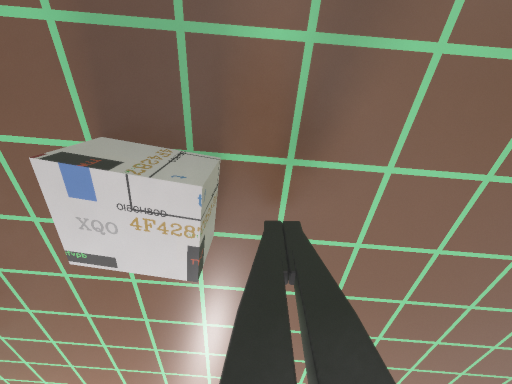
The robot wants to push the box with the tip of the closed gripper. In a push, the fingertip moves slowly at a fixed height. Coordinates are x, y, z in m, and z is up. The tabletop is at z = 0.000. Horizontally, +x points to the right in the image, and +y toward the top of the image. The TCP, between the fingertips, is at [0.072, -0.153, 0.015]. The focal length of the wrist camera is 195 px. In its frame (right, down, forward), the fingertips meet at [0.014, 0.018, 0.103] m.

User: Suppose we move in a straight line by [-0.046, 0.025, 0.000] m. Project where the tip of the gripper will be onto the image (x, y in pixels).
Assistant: [187, 182]

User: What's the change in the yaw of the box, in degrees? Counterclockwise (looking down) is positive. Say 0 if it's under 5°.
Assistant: 22
